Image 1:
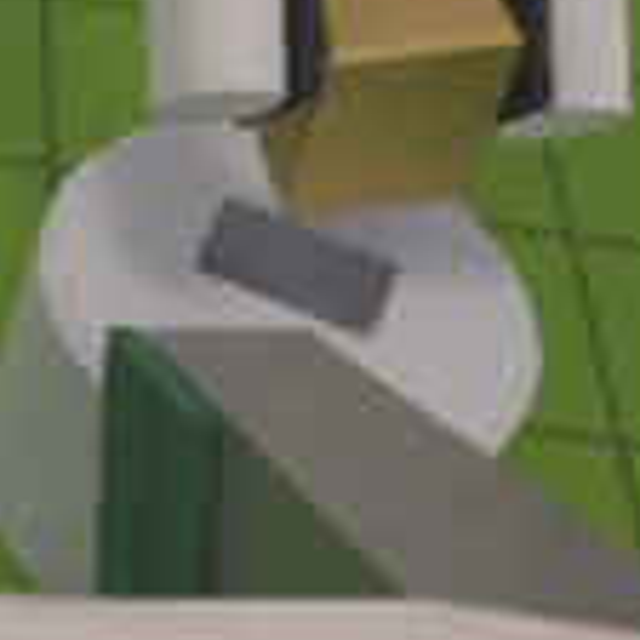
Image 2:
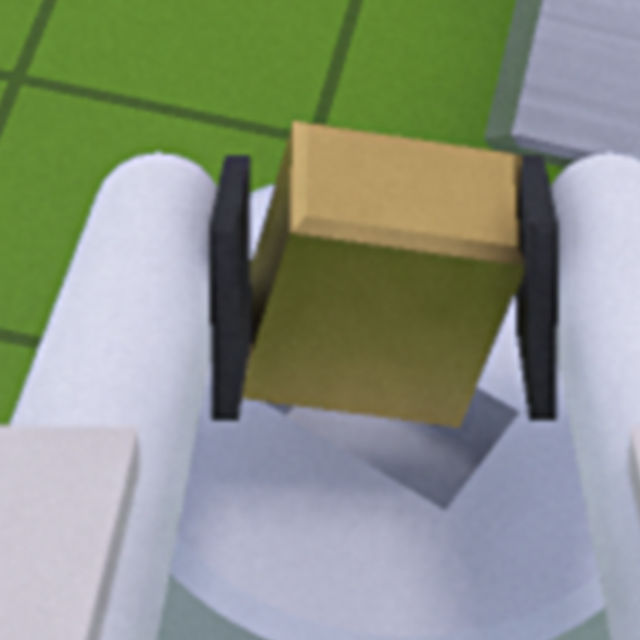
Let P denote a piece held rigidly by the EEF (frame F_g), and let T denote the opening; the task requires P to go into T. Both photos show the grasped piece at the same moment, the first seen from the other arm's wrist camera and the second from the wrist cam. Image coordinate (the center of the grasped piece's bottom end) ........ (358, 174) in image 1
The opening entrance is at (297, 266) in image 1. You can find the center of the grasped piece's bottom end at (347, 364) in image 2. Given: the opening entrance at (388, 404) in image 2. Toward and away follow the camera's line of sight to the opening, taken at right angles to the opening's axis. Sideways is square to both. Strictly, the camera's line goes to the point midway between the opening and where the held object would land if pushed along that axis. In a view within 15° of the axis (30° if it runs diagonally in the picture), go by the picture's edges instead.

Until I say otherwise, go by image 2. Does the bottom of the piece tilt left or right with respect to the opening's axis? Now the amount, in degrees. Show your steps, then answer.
Bottom at (347, 364)
20 mm back along its center line: (410, 187)
If it were straight, that would be at (367, 189)
The difference has a component of 43.0 px right
At about 14.9 px/mm, that's 43.0 / 14.9 = 2.9 mm
Its upper end leans asin(2.9 / 20) = 8° that way, so its bottom points left
Final answer: Left, 8 degrees

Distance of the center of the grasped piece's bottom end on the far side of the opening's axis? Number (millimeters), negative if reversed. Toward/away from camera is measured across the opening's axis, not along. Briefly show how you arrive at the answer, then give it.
Image 2: bottom at (347, 364), opening at (388, 404)
Image 1: bottom at (358, 174), opening at (297, 266)
Let g be the gap along the axis, d the offset away from image 2's camera, and s the offset to the right in image 2
s ≈ -3.3 mm
In image 2 it looks 2.4 mm out along the axis: 0.57 g + 0.82 d + 0.01 s = 2.4
In image 1 it looks 9.4 mm out along the axis: 0.74 g - 0.59 d - 0.33 s = 9.4
Solving: g = 8.7 mm, d = -3.1 mm
Final answer: -3.1

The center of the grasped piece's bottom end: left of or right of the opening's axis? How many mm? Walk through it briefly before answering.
Bottom at (347, 364), opening at (388, 404)
Gap along the axis ≈ 8.8 mm
Pushed straight in, it lands at (339, 433)
Its miss has a component of 44.4 px left
Scale that way ≈ 13.3 px/mm
Offset = 44.4 / 13.3 = 3.3 mm
Final answer: Left, 3.3 mm

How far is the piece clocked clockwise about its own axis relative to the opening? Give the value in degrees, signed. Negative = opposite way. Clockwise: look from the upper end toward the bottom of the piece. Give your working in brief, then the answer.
Across its bottom, its midline runs from (250, 351) to (444, 377)
Matched to the opening, that would run from (267, 310) to (429, 419)
So it's rolled about 33° counterclockwise
Final answer: -33
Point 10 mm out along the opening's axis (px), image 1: (334, 188)
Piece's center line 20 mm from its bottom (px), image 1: (408, 6)
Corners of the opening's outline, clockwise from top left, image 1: (226, 194), (401, 265), (372, 342), (191, 267)
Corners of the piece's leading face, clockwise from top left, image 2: (251, 306), (442, 333), (445, 423), (248, 397)
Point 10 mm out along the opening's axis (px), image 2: (398, 325)
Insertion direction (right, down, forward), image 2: [-0.08, 0.70, 0.71]
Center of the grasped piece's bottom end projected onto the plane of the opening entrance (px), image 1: (325, 242)

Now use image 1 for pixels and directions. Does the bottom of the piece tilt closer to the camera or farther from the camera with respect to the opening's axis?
Farther

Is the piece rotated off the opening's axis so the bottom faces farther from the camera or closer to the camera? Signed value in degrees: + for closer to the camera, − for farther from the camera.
-6
